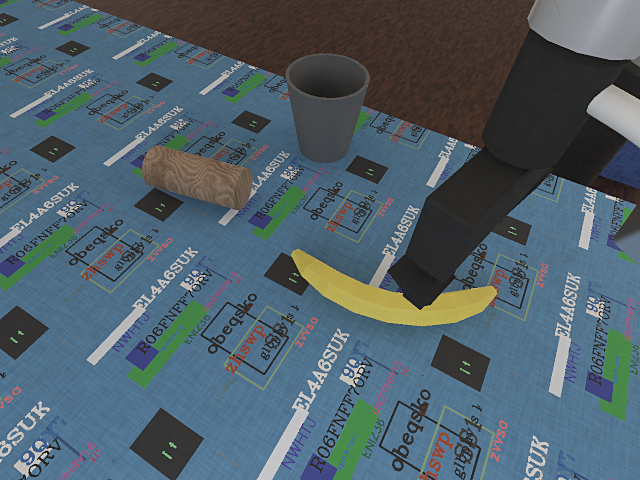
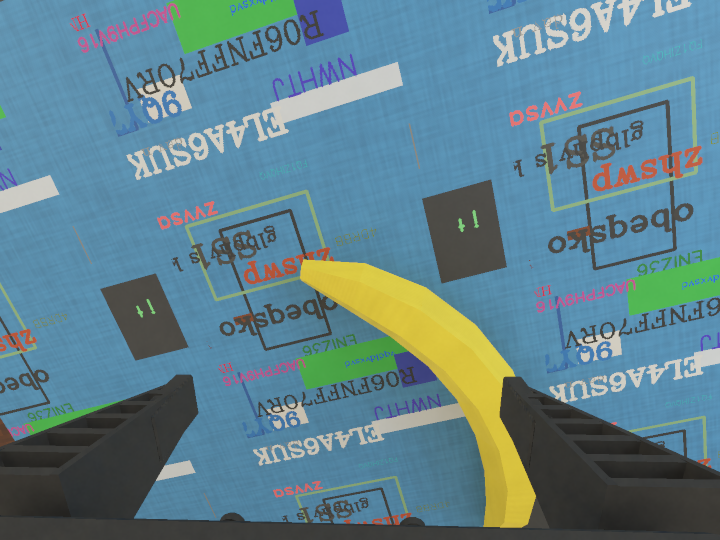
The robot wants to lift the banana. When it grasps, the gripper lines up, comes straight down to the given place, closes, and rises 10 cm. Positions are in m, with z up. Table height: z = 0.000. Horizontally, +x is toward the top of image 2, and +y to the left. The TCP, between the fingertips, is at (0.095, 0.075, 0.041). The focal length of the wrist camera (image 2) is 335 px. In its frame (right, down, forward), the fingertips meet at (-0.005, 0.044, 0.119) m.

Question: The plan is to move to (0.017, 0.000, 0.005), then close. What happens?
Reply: It's held firmly, and lifts cleanly.

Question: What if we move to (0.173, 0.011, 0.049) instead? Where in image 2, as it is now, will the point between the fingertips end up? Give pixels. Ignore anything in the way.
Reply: (578, 163)
